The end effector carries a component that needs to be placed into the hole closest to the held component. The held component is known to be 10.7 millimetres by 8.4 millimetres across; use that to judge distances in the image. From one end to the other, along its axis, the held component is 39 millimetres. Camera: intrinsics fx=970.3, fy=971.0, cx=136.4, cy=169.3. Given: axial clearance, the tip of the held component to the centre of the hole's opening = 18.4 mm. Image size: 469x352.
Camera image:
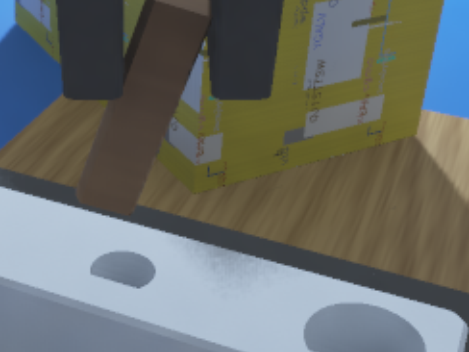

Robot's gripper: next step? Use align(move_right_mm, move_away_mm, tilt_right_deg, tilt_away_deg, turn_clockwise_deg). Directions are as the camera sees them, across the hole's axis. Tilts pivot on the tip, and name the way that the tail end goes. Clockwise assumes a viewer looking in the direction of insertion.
align(3.4, 4.1, -16, 4, 24)

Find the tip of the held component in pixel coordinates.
[105, 198]

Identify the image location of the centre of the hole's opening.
[122, 270]

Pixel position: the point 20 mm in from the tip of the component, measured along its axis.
[142, 104]

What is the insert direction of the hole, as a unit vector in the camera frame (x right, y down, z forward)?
[-0.03, 0.85, 0.52]

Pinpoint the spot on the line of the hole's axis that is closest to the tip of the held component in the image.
[125, 186]

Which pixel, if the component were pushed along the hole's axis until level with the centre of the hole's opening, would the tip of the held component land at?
[104, 283]
